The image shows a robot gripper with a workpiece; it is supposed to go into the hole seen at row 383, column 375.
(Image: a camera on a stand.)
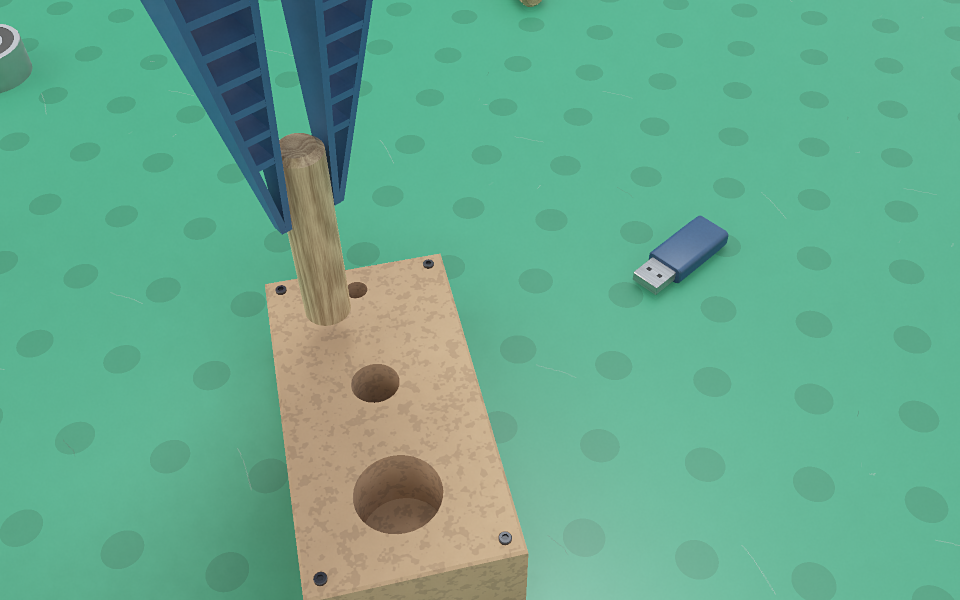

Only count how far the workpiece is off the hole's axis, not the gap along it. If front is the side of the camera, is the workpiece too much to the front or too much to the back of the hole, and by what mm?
Too much to the back, 24 mm.

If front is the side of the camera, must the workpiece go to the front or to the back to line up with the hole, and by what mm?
To the front, 24 mm.

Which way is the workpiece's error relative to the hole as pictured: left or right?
Left

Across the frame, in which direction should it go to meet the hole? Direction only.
right
